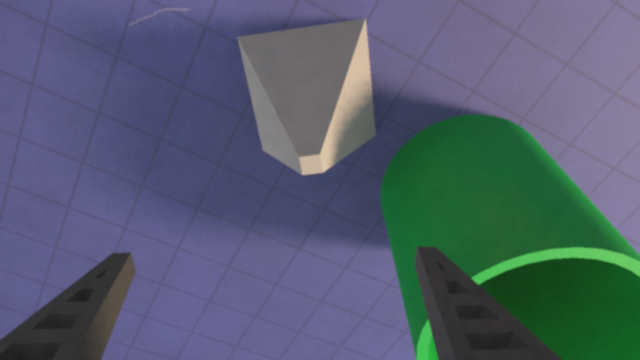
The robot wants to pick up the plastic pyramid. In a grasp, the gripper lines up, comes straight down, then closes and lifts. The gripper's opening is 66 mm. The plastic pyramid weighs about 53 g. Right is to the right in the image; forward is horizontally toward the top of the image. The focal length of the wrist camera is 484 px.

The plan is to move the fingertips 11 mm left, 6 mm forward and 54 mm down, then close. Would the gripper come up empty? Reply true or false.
false

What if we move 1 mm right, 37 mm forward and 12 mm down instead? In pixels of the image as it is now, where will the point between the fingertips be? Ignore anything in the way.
(274, 89)

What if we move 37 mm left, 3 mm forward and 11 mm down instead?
(128, 222)
